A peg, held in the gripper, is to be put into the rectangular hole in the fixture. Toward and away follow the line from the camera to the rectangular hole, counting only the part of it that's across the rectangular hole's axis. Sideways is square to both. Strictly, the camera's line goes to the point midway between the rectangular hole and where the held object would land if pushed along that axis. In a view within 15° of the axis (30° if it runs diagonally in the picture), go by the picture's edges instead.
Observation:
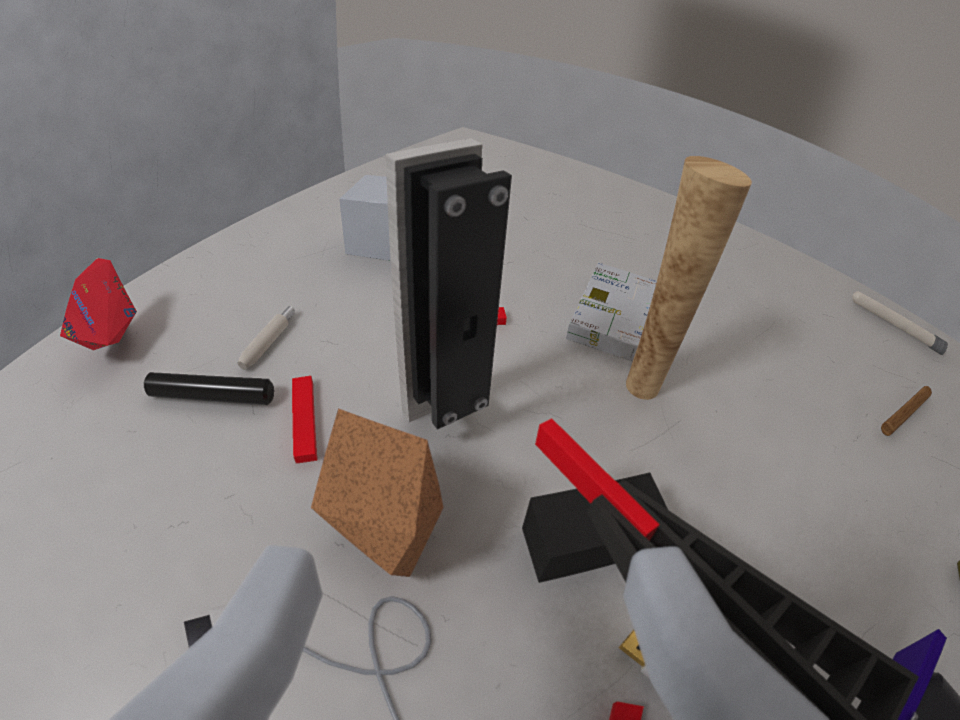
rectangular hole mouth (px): (470, 328)
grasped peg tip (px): (543, 431)
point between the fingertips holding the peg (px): (605, 495)
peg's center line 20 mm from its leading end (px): (584, 473)
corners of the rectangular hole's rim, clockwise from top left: (463, 319), (477, 314), (476, 336), (462, 341)
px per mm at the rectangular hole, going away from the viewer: 1.7
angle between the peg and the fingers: 3.2 degrees
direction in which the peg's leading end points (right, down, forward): [-0.55, -0.56, 0.62]
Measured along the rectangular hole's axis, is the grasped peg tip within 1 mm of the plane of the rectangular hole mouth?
no
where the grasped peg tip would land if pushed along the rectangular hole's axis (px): (467, 349)
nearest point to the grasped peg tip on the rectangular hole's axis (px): (549, 411)
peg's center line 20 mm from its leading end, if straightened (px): (583, 475)
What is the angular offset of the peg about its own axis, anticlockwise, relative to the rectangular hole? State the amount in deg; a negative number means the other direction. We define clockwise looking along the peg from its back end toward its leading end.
-2.3
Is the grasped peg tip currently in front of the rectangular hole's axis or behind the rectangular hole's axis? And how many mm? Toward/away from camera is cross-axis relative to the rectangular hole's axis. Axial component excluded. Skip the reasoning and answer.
8.1 mm behind
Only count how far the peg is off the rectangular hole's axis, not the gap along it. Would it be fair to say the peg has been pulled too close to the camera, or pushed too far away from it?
pushed
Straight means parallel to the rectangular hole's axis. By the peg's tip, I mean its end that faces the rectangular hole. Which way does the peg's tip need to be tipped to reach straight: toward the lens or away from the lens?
Toward the lens, by 2.8°.
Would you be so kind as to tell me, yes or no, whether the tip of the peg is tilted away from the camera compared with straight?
Yes
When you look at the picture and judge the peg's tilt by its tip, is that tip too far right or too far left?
The tip is too far left.
